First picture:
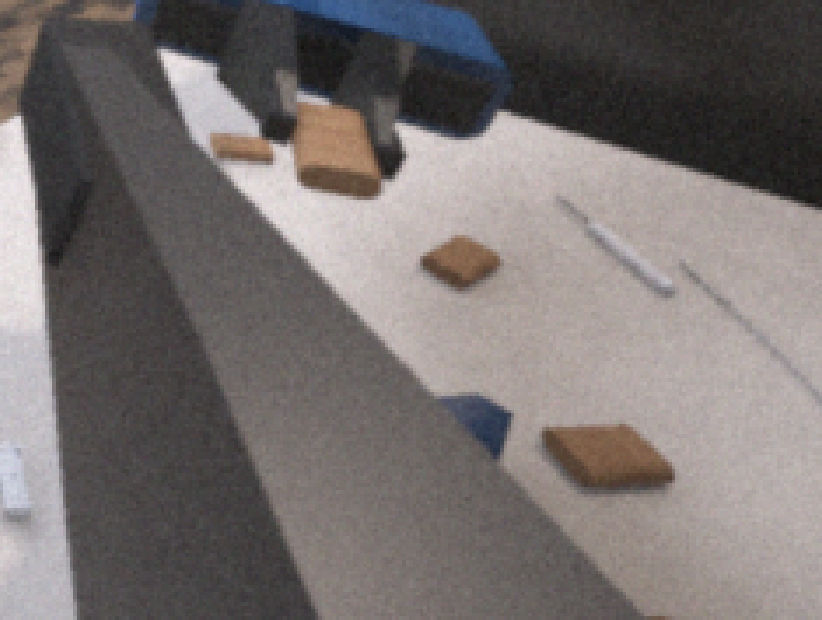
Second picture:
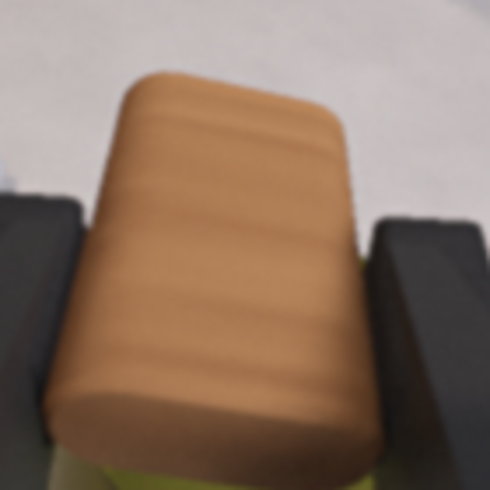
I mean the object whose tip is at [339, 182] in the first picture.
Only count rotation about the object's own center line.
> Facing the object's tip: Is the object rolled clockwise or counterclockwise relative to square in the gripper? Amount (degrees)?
counterclockwise, 11°
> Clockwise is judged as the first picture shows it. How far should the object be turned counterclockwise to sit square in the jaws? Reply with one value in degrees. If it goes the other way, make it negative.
-11
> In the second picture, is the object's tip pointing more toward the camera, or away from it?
away
